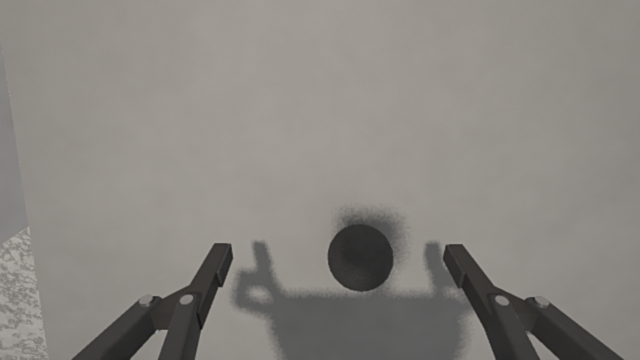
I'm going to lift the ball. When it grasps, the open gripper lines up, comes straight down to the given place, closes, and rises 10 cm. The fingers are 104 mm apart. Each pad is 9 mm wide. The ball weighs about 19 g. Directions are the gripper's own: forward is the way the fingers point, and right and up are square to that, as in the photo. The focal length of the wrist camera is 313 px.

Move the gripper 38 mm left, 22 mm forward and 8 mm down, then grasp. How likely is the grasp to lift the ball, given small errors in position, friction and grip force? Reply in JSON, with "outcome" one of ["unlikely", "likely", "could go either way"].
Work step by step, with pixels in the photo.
Open fingertips: (176, 235) and (359, 236)
Their height above the table: 23 mm
Way in: a finger hits the ball at (365, 255).
Answer: {"outcome": "unlikely"}

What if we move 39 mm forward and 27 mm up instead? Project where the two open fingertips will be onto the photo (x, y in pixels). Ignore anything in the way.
(244, 168) and (427, 169)

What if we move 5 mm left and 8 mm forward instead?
(227, 241) and (429, 241)

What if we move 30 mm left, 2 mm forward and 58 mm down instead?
(192, 328) and (372, 328)

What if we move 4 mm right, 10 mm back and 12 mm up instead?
(231, 242) and (464, 243)

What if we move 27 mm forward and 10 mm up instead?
(242, 205) and (429, 206)

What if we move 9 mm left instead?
(214, 250) and (425, 251)

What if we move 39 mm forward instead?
(248, 208) and (420, 209)
